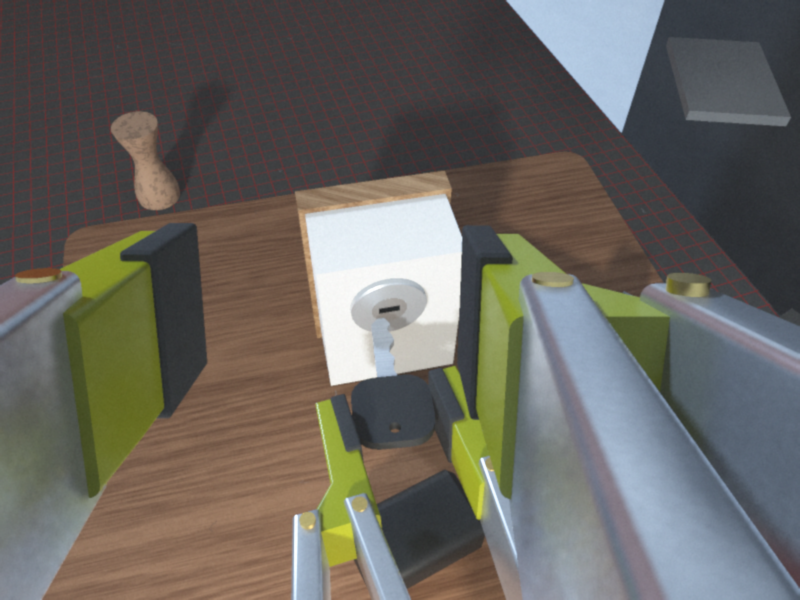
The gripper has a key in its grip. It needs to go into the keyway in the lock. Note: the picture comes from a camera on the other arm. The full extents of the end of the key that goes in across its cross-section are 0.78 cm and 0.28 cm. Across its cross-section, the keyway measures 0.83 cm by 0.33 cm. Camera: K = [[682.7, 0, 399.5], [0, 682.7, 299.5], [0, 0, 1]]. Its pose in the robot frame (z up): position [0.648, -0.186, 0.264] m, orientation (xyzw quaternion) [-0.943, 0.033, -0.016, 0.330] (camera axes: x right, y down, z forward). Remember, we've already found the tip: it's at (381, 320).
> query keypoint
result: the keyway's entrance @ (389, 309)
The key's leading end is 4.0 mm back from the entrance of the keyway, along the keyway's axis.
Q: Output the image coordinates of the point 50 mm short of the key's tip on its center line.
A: (395, 429)
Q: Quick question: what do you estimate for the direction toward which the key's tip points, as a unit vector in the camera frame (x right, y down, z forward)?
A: [-0.11, -0.69, 0.72]
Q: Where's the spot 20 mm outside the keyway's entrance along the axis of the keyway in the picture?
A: (400, 351)
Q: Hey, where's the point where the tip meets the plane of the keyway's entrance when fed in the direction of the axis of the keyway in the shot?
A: (379, 312)
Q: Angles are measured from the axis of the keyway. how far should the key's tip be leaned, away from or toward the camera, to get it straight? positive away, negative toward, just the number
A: -8°
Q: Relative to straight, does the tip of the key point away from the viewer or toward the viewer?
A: away
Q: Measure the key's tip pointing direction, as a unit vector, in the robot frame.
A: [-0.04, 0.99, -0.13]
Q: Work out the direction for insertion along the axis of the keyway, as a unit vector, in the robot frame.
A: [-0.14, 0.99, 0.00]
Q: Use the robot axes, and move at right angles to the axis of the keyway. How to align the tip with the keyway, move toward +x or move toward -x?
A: +x
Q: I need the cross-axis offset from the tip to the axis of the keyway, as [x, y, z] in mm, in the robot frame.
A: [4.1, 0.6, 1.0]
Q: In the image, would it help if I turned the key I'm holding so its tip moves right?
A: No
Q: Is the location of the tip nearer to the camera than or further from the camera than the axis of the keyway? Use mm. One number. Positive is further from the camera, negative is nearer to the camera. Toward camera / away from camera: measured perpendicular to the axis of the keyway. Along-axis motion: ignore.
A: 0.4
